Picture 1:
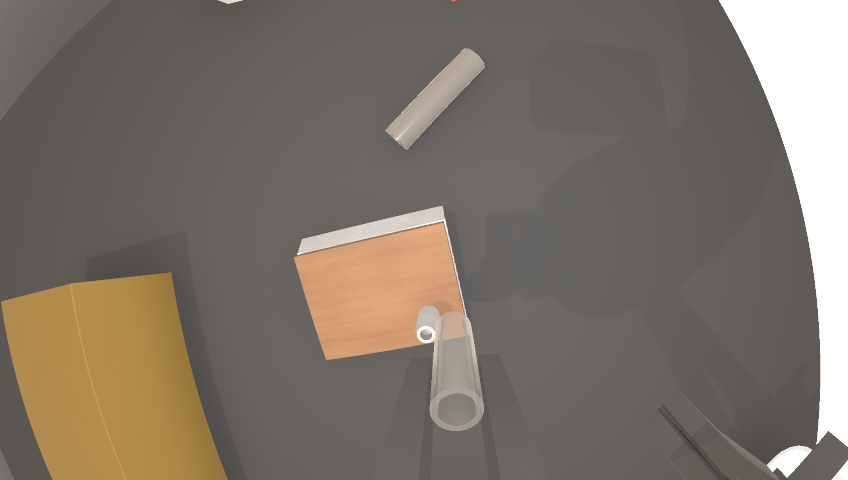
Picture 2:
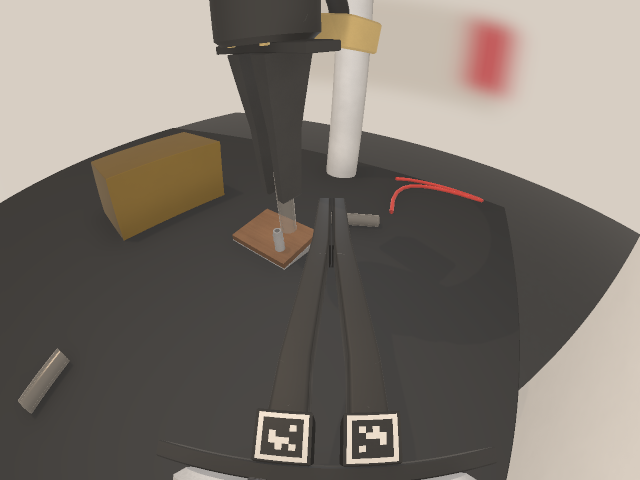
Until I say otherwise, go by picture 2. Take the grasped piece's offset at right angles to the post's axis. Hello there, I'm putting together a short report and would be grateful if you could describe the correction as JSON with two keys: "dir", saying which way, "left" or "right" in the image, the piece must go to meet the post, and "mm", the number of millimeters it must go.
{"dir": "left", "mm": 9.6}

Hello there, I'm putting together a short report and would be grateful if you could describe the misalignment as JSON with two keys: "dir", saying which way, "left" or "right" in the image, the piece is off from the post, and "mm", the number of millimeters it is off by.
{"dir": "right", "mm": 9.6}

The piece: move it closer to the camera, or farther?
Farther

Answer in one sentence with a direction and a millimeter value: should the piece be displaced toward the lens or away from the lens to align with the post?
It should be displaced 6.1 mm away from the lens.
